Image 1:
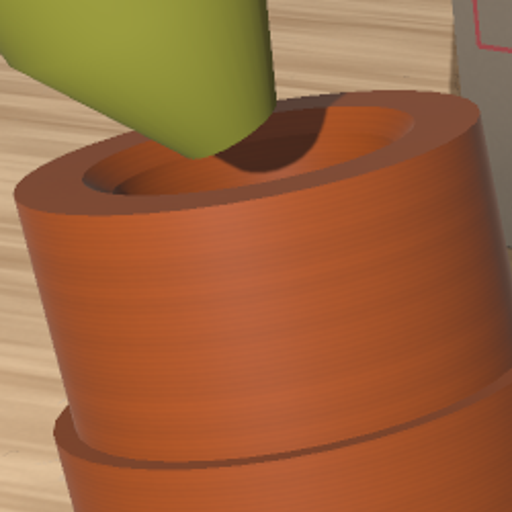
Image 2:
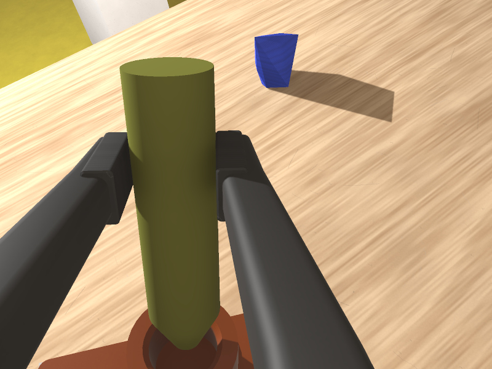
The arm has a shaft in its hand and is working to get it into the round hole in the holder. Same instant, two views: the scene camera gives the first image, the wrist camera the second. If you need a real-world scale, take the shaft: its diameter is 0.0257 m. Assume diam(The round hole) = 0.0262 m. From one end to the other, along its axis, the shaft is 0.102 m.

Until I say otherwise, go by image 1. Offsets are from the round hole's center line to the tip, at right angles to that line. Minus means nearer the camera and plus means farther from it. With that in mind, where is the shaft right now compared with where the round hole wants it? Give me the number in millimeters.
+1.4 mm
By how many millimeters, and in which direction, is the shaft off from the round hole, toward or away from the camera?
1.4 mm away from the camera
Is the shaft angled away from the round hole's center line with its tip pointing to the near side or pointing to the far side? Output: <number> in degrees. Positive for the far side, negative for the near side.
+8
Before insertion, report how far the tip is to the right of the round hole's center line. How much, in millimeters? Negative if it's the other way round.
-1.3
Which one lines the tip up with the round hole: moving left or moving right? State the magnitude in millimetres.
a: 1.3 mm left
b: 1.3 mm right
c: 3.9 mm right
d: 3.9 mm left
b
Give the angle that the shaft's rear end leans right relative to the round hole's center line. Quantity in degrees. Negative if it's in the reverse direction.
-21
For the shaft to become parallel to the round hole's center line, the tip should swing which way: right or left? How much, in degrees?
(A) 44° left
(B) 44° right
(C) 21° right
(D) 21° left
D
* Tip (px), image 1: [230, 127]
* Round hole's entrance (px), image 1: [250, 148]
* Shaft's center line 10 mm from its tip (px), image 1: [167, 36]
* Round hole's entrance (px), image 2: [182, 344]
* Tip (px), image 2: [186, 340]
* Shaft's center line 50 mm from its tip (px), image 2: [178, 226]
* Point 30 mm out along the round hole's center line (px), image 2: [174, 308]
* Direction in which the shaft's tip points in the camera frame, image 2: [-0.01, 0.90, 0.44]
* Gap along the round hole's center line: 2.0 mm
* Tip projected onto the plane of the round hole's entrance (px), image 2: [187, 342]
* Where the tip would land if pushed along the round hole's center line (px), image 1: [235, 148]
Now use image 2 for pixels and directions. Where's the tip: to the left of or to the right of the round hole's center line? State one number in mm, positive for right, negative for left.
+1.9
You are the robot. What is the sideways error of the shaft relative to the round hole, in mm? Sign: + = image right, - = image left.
+1.9 mm
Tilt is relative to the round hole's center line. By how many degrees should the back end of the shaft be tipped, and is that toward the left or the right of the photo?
6°, toward the left.
